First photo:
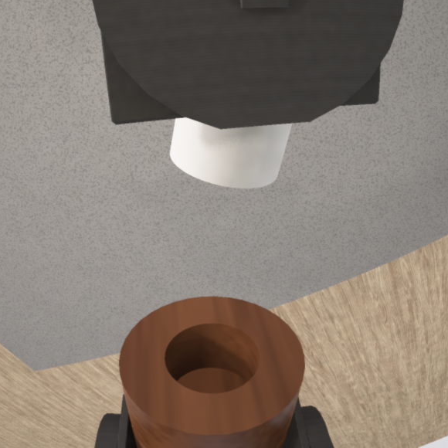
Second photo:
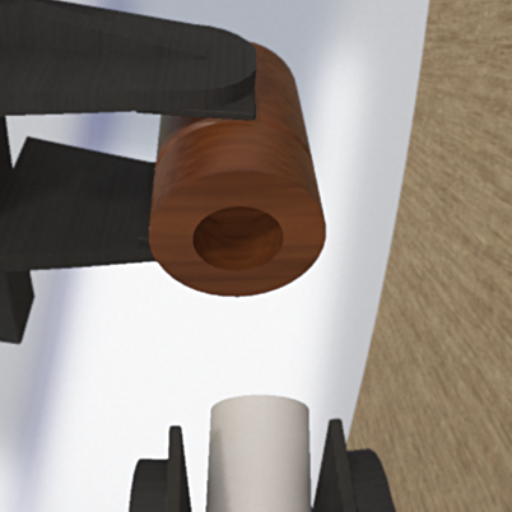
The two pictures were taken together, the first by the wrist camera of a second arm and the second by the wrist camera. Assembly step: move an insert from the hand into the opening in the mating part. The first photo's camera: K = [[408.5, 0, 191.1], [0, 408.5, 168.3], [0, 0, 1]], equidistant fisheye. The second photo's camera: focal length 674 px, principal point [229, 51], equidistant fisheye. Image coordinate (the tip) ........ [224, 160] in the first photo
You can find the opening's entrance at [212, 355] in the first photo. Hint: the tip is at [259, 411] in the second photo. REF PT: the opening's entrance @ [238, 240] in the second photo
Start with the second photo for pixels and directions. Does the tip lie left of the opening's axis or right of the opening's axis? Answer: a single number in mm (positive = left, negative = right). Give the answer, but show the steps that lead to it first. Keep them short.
Tip at [259, 411], opening at [238, 240]
Gap along the axis ≈ 28.3 mm
Pushed straight in, it lands at [248, 245]
Its miss has a component of 9.4 px right
Scale that way ≈ 6.91 px/mm
Offset = 9.4 / 6.91 = 1.4 mm
Answer: -1.4
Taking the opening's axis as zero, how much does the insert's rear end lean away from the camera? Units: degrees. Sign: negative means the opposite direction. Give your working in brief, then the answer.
If it were straight, the insert would be seen about 59° from end-on
It's seen about 69° from end-on
Its rear end leans 69 - 59 = 10° away from the camera, so its tip points towards the camera
Answer: 10
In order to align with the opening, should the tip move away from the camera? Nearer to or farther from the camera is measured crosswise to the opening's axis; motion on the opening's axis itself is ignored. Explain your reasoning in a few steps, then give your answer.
The second photo: tip at [259, 411], opening at [238, 240]
The first photo: tip at [224, 160], opening at [212, 355]
Let g be the gap along the axis, d the offset away from the second photo's camera, and s the offset to the right in the second photo
s ≈ 1.4 mm
In the second photo it looks 20.7 mm out along the axis: 0.7 g + 0.71 d - 0.01 s = 20.7
In the first photo it looks 1.0 mm across the axis (right is positive): 0.98 d - 0.2 s = 1.0
Solving: g = 28.3 mm, d = 1.3 mm
Answer: no
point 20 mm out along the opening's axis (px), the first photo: [214, 236]
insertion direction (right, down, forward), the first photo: [0.02, 0.92, 0.40]
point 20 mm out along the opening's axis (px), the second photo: [244, 351]
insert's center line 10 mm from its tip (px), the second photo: [258, 492]
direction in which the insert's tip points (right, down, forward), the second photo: [0.03, -0.63, 0.78]
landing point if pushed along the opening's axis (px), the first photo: [219, 347]
